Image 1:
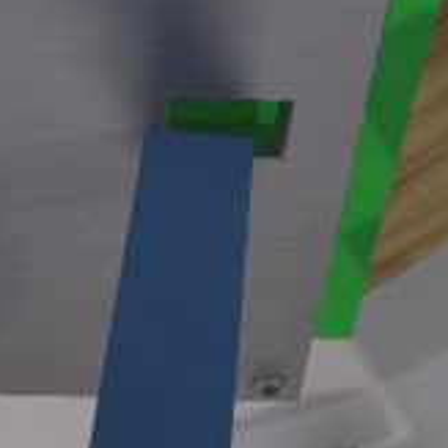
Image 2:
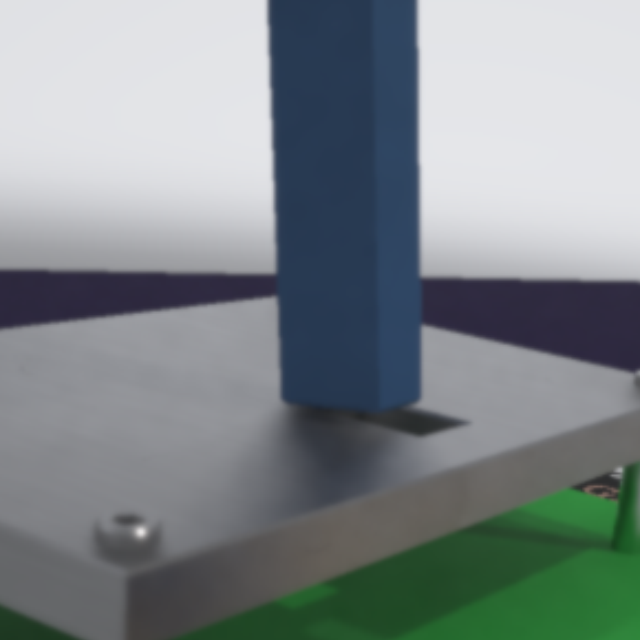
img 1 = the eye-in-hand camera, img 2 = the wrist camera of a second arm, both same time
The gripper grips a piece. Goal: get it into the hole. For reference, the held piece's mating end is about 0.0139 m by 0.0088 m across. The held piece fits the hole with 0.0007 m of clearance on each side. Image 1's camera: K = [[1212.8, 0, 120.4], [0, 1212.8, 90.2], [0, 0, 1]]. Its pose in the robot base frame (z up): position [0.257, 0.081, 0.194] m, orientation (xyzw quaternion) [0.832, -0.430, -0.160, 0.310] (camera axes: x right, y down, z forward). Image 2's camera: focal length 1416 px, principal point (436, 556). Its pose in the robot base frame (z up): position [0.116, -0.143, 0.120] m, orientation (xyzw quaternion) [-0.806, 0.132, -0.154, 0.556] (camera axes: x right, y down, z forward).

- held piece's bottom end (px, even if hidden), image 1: (199, 155)
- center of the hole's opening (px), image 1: (226, 130)
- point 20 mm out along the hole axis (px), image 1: (237, 247)
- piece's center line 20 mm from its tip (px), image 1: (184, 270)
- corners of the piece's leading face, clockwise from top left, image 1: (150, 128), (250, 138), (246, 181), (149, 172)
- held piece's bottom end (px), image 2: (351, 404)
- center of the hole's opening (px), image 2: (391, 414)
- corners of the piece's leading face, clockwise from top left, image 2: (287, 404), (326, 395), (416, 403), (378, 413)
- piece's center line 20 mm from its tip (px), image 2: (347, 228)
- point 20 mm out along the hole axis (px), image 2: (407, 243)
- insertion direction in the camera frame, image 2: [-0.10, 0.94, 0.33]
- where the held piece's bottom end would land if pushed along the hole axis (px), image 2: (350, 412)
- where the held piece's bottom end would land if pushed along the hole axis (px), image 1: (198, 149)

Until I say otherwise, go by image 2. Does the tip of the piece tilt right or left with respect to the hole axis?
right

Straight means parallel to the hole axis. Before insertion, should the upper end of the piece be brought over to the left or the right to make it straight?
right

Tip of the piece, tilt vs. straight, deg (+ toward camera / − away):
5°

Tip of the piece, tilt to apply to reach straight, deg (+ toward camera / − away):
-5°

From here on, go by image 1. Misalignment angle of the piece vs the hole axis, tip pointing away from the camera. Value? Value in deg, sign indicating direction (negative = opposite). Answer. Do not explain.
1

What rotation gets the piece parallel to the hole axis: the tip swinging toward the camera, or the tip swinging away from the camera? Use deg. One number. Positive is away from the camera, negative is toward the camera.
-1
